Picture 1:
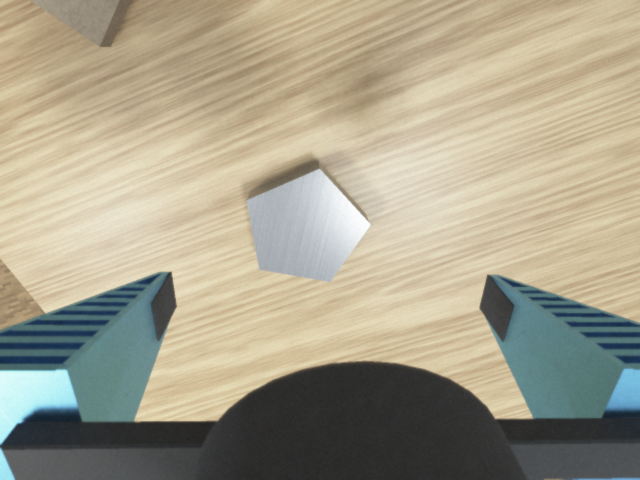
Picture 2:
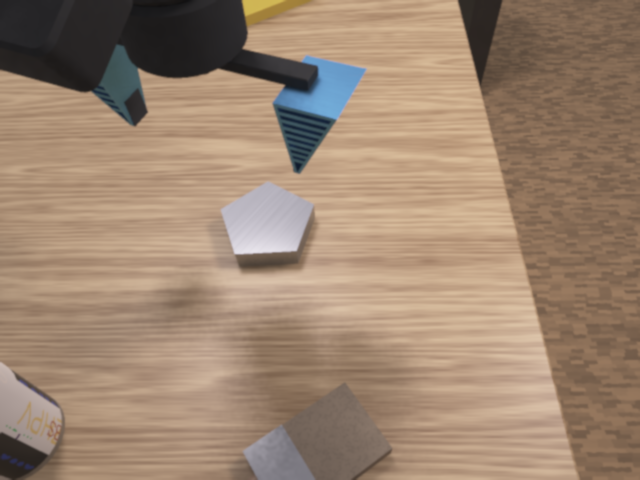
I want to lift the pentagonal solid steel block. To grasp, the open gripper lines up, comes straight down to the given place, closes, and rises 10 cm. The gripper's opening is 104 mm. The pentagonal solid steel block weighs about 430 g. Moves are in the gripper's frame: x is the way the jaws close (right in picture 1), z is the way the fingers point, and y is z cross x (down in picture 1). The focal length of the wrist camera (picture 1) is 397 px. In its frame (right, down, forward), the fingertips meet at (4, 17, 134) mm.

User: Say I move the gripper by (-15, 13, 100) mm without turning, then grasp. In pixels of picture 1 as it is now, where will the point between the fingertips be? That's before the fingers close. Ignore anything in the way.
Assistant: (293, 215)

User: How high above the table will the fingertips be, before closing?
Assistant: 11 mm

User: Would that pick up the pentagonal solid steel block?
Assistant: Yes.

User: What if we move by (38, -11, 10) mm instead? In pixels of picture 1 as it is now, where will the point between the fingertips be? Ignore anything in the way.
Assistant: (439, 249)

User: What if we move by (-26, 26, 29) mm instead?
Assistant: (263, 304)

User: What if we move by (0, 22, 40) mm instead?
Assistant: (323, 284)

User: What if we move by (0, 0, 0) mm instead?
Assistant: (331, 290)

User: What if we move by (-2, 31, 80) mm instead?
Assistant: (316, 260)

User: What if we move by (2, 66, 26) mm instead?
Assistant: (327, 380)

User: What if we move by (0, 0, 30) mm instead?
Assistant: (326, 250)

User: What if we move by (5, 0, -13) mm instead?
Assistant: (349, 312)
